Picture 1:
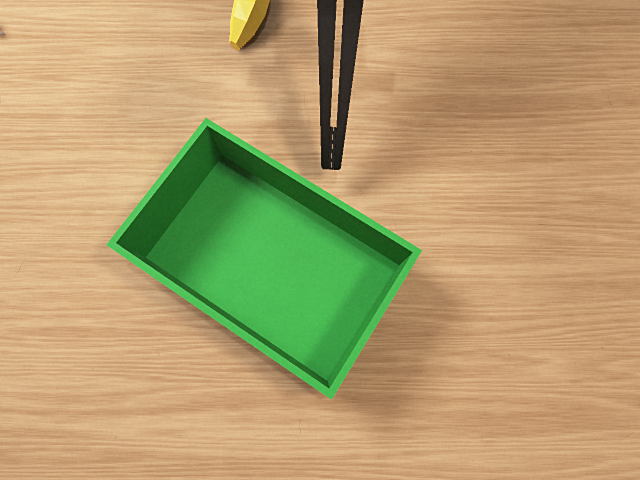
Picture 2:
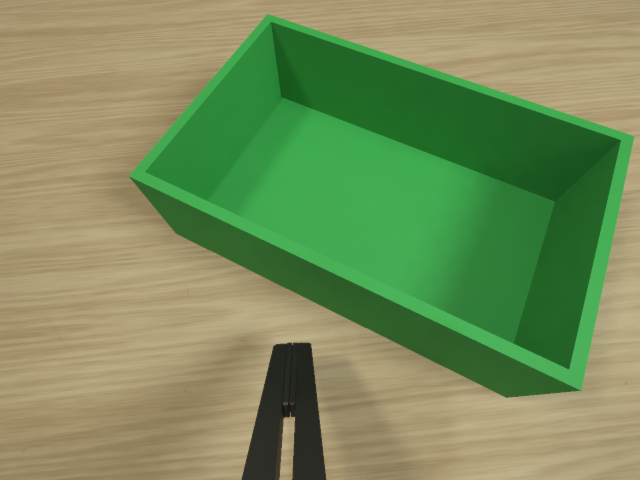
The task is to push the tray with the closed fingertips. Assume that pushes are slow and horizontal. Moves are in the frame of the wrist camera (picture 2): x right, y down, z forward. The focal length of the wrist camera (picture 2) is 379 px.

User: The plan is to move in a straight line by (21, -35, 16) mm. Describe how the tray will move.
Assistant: It slides along with almost no turn.

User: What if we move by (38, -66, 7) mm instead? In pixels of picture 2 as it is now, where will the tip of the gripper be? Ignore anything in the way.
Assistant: (399, 162)

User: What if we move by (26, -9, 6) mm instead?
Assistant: (366, 319)

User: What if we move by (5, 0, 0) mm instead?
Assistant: (306, 348)

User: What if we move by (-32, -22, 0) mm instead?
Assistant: (201, 285)

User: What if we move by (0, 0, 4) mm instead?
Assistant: (293, 345)
